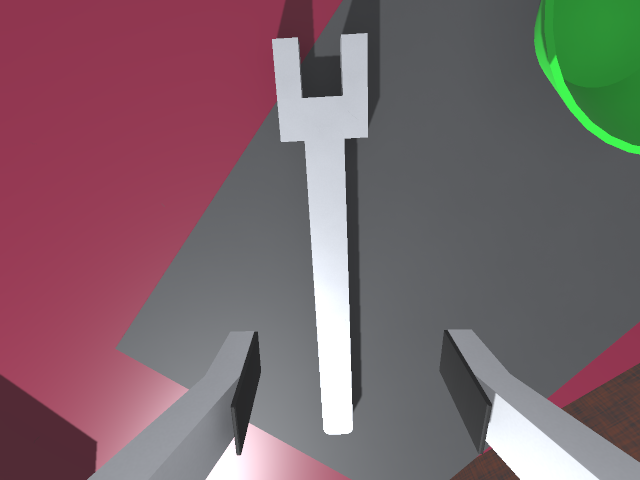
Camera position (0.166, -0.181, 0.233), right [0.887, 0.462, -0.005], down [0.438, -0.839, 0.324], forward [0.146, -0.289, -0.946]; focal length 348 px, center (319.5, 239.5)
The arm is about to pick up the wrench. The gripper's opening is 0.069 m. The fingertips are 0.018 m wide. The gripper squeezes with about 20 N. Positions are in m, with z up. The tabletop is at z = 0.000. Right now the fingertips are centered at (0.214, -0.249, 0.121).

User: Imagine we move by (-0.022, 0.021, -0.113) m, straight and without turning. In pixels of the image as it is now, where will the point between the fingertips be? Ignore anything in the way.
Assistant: (323, 207)

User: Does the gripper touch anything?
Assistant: No.

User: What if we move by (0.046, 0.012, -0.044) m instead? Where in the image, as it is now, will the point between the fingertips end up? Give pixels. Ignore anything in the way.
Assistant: (434, 314)

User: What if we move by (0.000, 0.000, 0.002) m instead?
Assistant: (350, 354)

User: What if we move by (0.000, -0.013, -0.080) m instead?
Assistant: (329, 285)
